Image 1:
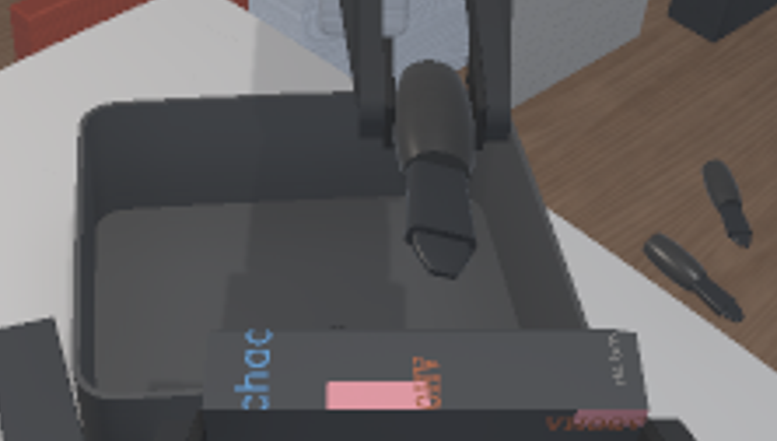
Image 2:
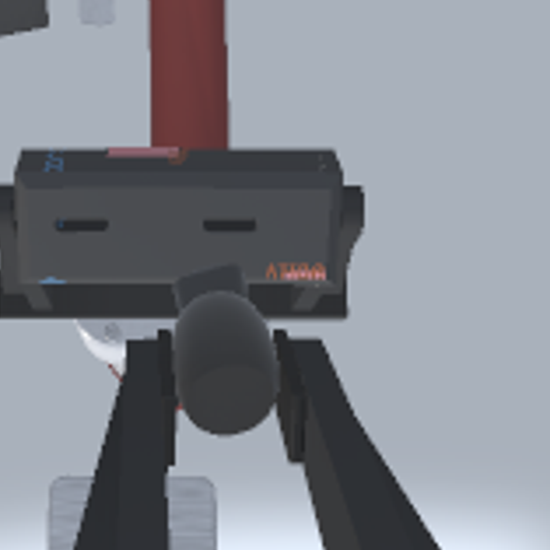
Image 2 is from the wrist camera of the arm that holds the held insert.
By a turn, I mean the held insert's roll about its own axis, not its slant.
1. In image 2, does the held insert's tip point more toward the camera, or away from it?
Away

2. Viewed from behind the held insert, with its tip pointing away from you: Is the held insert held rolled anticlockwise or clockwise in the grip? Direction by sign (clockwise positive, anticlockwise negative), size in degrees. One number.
-16

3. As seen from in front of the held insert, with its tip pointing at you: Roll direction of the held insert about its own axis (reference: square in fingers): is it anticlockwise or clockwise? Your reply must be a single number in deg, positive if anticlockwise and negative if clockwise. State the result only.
-16

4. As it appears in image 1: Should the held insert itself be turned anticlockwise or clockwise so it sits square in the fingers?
Anticlockwise

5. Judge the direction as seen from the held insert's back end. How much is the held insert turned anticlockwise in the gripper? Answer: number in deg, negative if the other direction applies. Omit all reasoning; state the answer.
16
